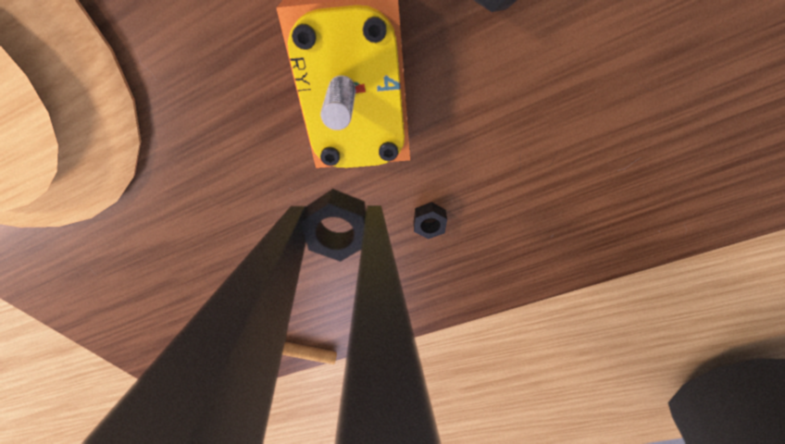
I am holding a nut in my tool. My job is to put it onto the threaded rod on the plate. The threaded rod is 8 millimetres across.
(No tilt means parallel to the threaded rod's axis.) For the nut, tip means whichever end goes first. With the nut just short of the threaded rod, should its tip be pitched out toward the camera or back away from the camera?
Out toward the camera
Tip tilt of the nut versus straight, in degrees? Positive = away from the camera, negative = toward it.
+7.1°
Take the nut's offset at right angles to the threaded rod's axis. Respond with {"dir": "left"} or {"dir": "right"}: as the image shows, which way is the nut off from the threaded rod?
{"dir": "right"}
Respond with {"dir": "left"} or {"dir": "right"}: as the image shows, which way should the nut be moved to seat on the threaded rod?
{"dir": "left"}
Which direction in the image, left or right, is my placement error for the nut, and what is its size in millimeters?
Right, 5 mm
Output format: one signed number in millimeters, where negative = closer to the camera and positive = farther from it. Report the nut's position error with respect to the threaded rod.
10
